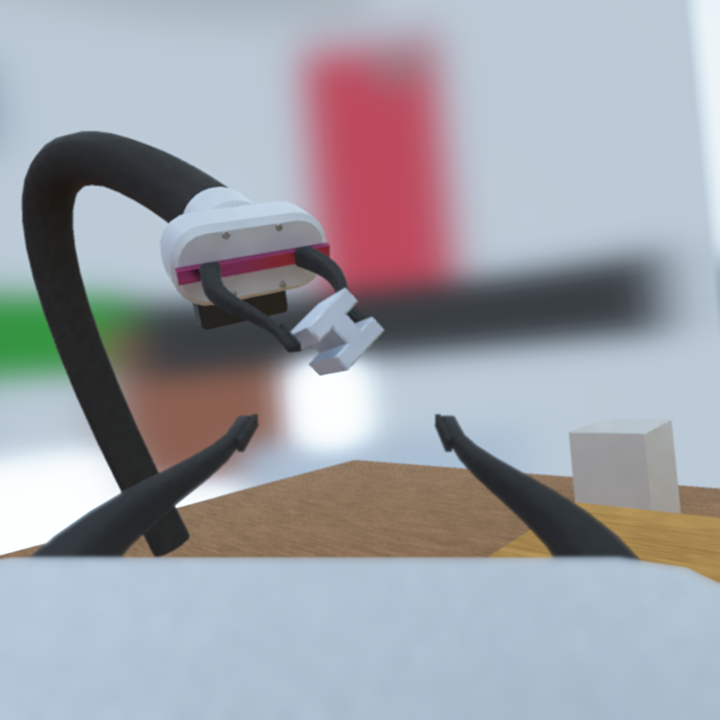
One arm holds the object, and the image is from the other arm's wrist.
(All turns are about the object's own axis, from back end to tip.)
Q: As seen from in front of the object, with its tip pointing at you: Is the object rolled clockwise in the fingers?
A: No
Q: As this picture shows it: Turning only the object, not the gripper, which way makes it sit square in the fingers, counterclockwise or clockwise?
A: Clockwise
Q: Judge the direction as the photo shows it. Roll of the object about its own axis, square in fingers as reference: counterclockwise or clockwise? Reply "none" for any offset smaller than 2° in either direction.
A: Counterclockwise
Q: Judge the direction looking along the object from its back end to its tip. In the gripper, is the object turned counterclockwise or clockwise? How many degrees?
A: Clockwise, 30.2°
